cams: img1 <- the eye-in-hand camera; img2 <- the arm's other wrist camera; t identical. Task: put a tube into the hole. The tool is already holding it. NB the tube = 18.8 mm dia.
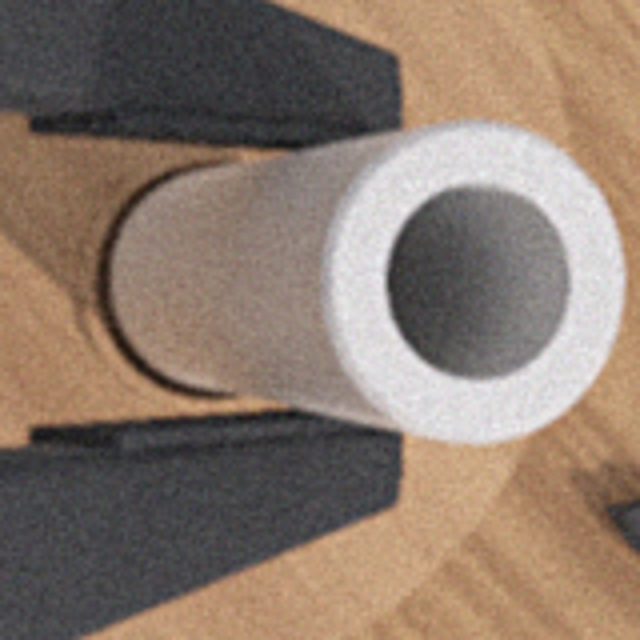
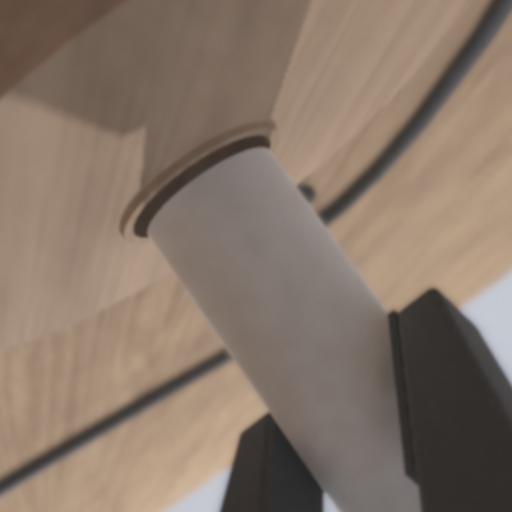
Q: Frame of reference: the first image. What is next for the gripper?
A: It's lined up and straight, so guide it straight in.
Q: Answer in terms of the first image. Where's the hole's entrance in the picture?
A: [213, 281]
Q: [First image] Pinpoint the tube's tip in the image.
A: [219, 278]
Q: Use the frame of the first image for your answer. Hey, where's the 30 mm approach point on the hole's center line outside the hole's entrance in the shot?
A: [311, 281]
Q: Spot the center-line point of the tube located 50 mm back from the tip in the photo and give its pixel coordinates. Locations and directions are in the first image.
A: [409, 280]
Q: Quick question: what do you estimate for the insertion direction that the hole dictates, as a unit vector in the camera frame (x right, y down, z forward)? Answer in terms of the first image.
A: [-0.31, 0.00, 0.95]
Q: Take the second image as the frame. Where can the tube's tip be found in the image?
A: [210, 194]
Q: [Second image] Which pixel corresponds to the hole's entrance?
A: [203, 187]
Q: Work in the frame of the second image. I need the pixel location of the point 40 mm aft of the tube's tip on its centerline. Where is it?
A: [396, 458]
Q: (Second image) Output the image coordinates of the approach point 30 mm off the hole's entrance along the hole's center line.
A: [340, 382]
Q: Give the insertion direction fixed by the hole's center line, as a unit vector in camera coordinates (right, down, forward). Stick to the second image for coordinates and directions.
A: [-0.58, -0.80, 0.15]
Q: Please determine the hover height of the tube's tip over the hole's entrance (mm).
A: 1.2 mm
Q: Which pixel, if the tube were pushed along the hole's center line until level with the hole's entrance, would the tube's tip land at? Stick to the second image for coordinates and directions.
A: [204, 186]
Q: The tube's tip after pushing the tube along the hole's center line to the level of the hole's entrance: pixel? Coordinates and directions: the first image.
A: [215, 278]
